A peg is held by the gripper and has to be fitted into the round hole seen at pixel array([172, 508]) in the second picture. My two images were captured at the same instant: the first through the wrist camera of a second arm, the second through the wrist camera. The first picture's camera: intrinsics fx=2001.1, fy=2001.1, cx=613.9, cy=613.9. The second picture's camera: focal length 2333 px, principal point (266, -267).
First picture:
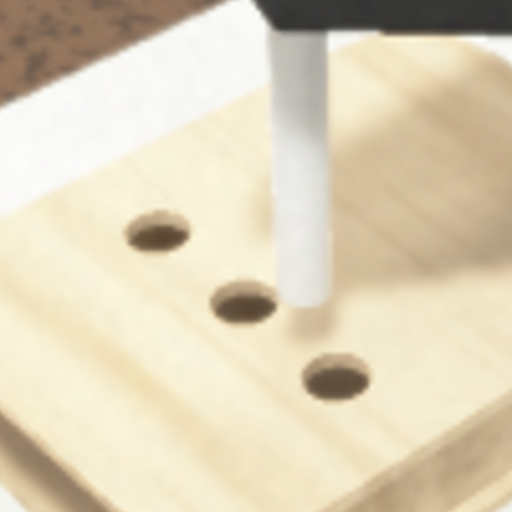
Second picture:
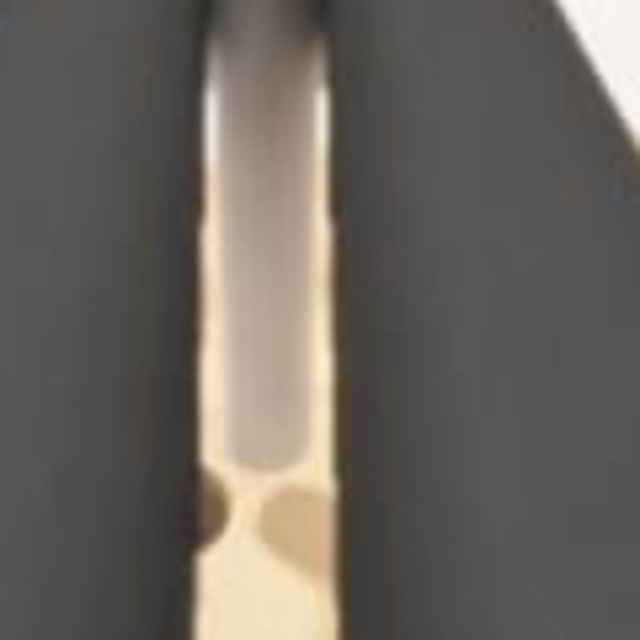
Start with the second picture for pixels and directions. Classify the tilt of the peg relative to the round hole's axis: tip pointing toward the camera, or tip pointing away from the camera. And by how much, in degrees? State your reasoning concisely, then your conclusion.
If it were straight, the peg would be seen about 36° from end-on
It's seen about 33° from end-on
Its top leans 36 - 33 = 3° toward the camera, so its tip points away from the camera
Answer: Away, 3°
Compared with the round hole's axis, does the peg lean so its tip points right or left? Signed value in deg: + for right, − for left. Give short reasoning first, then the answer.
Tip at (266, 433)
30 mm back along its center line: (266, 103)
If it were straight, that would be at (265, 75)
The difference has a component of 0.3 px left
At about 19.43 px/mm, that's 0.3 / 19.43 = 0.0 mm
Its top leans asin(0.0 / 30) = 0° that way
Answer: 0
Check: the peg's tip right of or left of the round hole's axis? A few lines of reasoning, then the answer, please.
Tip at (266, 433), round hole at (172, 508)
Gap along the axis ≈ 7.5 mm
Pushed straight in, it lands at (266, 507)
Its miss has a component of 94.1 px right
Scale that way ≈ 16.28 px/mm
Offset = 94.1 / 16.28 = 5.8 mm
Answer: Right
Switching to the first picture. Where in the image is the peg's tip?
(304, 289)
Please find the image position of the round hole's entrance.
(336, 376)
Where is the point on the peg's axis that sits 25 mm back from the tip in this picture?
(298, 76)
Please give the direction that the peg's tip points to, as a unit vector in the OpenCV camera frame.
[-0.09, 0.66, 0.75]
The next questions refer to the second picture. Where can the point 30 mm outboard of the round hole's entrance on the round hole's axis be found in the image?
(158, 174)
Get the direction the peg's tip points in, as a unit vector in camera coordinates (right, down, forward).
[0.00, 0.76, 0.65]
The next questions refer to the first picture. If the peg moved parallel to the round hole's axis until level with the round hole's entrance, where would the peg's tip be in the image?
(309, 343)
